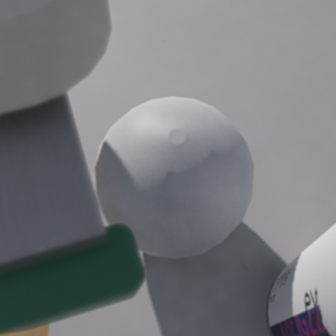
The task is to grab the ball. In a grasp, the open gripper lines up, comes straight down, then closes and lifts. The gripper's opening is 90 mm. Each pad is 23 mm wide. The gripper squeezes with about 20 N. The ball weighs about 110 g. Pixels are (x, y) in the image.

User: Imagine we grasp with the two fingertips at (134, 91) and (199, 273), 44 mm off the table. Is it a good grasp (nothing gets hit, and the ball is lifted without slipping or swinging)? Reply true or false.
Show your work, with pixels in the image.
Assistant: Way in: clear.
The fingers overlap it by 26 mm from their tips.
Width at the pads: 67 mm
Once gripped, the pads press on it about 10° from head-on.
Weight: about 110 g
Center of mass: (173, 178), 5 mm horizontally from the middle of where it's gripped
The pads can hold that.
Answer: true
